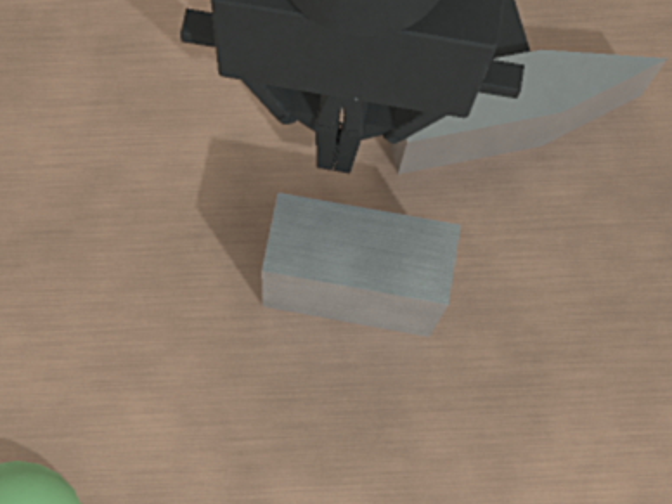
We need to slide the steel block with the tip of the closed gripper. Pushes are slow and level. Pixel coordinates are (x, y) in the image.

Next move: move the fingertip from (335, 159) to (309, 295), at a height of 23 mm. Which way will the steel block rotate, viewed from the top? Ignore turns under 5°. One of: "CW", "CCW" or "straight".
CCW
